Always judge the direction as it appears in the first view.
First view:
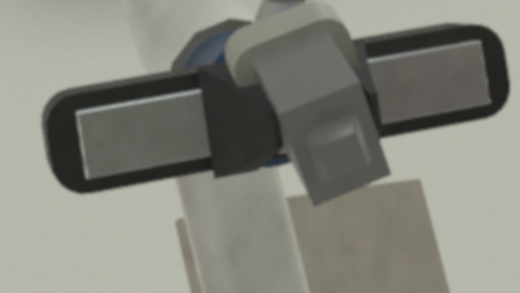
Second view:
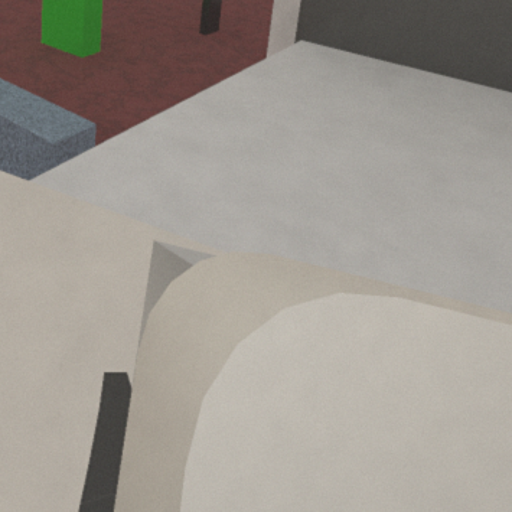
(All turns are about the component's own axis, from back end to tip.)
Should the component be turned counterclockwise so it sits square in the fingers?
No

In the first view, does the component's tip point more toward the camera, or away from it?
Toward
